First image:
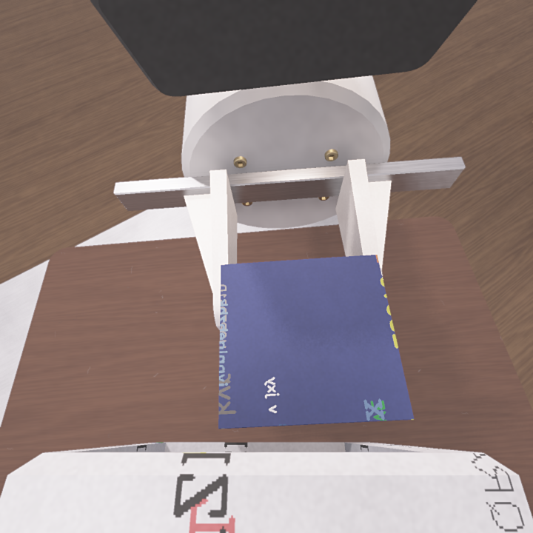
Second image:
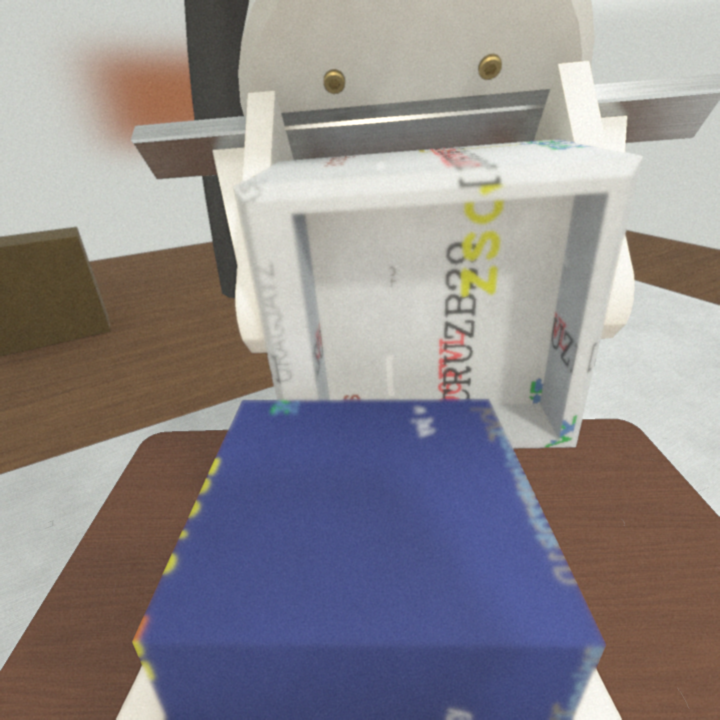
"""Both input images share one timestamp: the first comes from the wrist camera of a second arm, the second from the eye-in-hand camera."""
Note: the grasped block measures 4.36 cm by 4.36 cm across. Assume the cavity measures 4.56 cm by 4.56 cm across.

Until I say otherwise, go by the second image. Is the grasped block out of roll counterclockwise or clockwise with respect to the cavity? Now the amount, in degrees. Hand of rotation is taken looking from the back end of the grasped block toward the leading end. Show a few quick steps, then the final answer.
Across its leading end, its midline runs from [256, 491] to [475, 490]
Matched to the cavity, that would run from [257, 495] to [475, 486]
So it's rolled about 3° clockwise
Answer: 3° clockwise
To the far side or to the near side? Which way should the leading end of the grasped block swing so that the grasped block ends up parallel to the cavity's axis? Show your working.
If it were straight, the grasped block would be seen about 48° from end-on
It's seen about 45° from end-on
Its back end leans 48 - 45 = 3° to the near side, so its leading end points to the far side
Answer: near side
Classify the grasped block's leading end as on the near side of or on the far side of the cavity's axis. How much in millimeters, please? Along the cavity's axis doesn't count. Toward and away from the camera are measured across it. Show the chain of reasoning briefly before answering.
The second image: leading end at [365, 491], cavity at [441, 341]
The first image: leading end at [308, 421], cavity at [252, 445]
Let g be the gap along the axis, d the offset away from the second image's camera, and s the offset to the right in the second image
s ≈ -15.5 mm
In the second image it looks 25.5 mm out along the axis: 0.49 g + 0.85 d + 0.18 s = 25.5
In the first image it looks 5.9 mm out along the axis: 1.0 g + 0.03 d = 5.9
Solving: g = 5.0 mm, d = 30.4 mm
Answer: 30.4 mm to the far side
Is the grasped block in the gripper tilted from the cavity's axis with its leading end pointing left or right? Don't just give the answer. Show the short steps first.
Leading end at [365, 491]
30 mm back along its center line: [366, 652]
If it were straight, that would be at [357, 658]
The difference has a component of 9.9 px right
At about 7.19 px/mm, that's 9.9 / 7.19 = 1.4 mm
Its back end leans asin(1.4 / 30) = 3° that way, so its leading end points left
Answer: left
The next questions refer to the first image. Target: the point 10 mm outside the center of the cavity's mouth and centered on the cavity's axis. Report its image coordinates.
[253, 389]
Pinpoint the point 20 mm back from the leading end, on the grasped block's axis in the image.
[301, 349]
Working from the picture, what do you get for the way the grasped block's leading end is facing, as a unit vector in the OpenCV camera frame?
[0.04, 0.90, -0.43]
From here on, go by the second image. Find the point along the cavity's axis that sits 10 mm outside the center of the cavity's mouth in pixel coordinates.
[449, 372]
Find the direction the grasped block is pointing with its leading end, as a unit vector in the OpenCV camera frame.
[0.02, -0.45, 0.89]
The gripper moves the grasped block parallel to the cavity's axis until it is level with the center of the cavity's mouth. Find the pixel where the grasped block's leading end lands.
[366, 472]
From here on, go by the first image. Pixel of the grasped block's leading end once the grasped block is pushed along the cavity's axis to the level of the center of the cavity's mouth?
[309, 441]
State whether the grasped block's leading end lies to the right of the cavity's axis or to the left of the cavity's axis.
right
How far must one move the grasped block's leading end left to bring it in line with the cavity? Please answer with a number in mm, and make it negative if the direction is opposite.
13.0
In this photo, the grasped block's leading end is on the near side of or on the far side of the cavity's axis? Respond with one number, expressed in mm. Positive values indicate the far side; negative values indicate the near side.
31.6
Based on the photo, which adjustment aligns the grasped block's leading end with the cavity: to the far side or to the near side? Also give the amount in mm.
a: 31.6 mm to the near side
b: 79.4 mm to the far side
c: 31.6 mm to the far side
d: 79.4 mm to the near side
a
